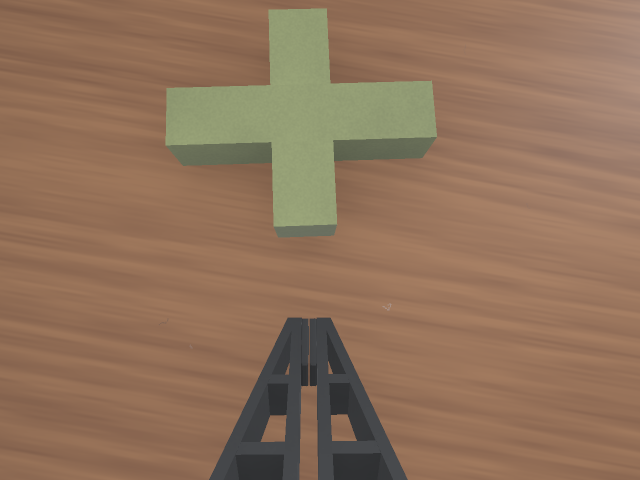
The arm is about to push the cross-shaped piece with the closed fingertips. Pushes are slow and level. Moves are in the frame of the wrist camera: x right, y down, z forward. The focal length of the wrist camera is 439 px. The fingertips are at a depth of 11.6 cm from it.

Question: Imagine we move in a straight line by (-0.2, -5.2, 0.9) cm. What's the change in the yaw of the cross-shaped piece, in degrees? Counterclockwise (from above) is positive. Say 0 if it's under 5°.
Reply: 0

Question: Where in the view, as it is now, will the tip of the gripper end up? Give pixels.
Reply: (302, 141)

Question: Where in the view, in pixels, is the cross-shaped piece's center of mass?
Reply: (302, 125)

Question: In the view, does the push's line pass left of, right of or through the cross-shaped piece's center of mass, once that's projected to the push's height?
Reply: Through it

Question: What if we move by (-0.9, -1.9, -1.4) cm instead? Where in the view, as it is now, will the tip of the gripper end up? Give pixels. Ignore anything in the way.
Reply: (270, 257)
